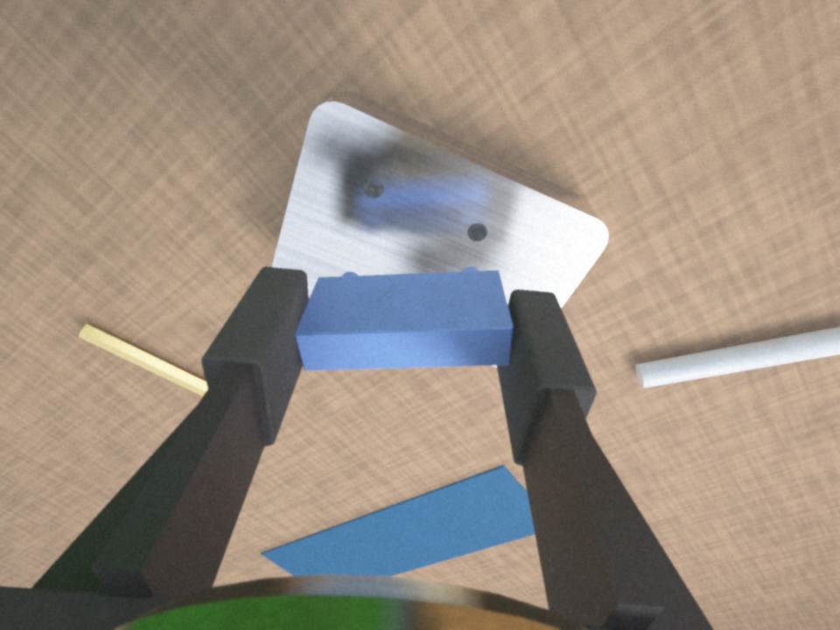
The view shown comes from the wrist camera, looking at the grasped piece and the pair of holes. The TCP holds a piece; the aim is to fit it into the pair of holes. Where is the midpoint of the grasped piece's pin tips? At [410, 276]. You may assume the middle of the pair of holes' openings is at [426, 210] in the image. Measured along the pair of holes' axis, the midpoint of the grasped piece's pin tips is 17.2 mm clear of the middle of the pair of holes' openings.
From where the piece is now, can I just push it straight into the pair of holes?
Not yet. Swing the piece's tail end 2.5 deg left, pivoting on its leading end. Roll it 25.9 deg clockwise, as seen from its tail end. Shift the piece 1 mm right and 13 mm towards the camera. Then push it straight in.
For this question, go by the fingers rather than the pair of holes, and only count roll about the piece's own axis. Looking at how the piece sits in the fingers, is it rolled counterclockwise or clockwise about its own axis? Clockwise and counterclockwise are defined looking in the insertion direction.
counterclockwise
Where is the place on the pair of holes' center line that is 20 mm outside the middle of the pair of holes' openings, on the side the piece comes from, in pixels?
[421, 239]
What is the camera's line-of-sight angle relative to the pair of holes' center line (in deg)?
21.0 deg
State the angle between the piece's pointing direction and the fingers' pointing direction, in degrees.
0.0 deg
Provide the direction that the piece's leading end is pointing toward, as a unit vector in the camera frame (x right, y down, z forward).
[0.02, -0.56, 0.83]
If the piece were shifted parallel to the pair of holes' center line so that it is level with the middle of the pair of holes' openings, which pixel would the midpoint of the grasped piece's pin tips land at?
[415, 249]
